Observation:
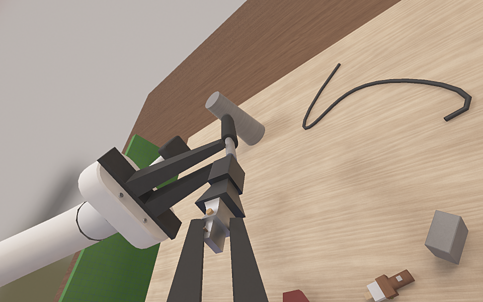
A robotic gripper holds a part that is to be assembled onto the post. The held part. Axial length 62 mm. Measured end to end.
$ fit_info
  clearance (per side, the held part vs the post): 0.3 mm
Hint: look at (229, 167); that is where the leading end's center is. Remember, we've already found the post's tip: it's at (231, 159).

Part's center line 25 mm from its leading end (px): (224, 192)
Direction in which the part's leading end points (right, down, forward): [0.10, -0.57, 0.82]
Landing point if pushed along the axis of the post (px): (228, 155)

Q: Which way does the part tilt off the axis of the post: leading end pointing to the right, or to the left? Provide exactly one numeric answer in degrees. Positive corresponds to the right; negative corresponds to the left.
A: 11

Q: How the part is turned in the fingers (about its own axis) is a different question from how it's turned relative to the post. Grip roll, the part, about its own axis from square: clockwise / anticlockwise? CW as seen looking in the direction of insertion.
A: Anticlockwise

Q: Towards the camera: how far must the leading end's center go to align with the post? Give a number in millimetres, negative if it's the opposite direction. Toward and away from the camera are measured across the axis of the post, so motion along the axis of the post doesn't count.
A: -3.1

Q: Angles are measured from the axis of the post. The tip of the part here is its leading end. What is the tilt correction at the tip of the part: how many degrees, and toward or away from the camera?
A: 14° away from the camera

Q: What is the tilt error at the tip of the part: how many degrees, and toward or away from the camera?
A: 14° toward the camera

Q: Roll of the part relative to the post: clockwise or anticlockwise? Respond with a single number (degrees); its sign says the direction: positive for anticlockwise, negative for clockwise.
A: -3

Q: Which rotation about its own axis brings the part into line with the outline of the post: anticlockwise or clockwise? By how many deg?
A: 3° anticlockwise
